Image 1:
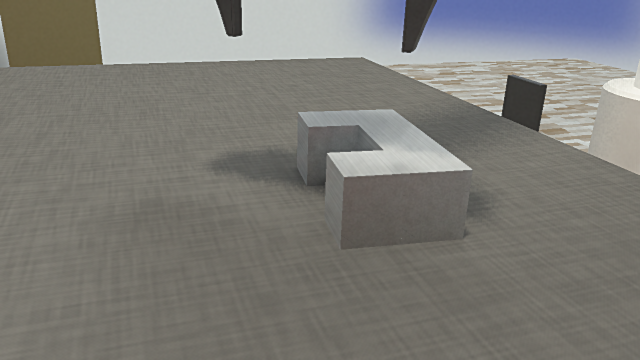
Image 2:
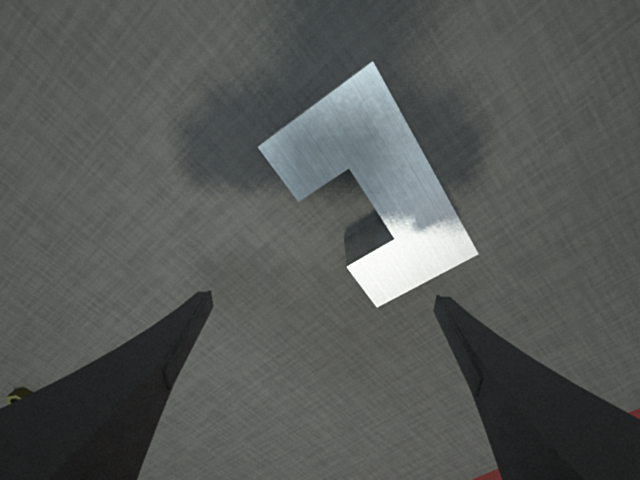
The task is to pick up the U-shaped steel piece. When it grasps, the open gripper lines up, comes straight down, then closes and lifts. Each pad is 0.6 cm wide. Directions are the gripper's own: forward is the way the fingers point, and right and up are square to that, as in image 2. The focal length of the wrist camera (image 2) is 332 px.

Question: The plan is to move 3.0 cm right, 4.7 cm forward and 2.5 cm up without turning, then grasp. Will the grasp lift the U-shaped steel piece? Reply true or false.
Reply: false

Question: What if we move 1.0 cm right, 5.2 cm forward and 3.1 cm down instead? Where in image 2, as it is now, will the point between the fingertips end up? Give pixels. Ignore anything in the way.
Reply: (343, 290)

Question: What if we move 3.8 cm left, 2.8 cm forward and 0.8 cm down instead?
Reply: (230, 275)

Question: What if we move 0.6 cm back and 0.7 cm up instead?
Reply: (323, 292)

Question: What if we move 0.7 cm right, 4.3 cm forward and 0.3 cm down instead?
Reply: (340, 250)

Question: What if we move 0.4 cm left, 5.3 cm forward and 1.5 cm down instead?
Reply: (314, 262)

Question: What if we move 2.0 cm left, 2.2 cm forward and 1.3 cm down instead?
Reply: (271, 295)

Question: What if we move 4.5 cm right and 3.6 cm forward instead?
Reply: (431, 252)
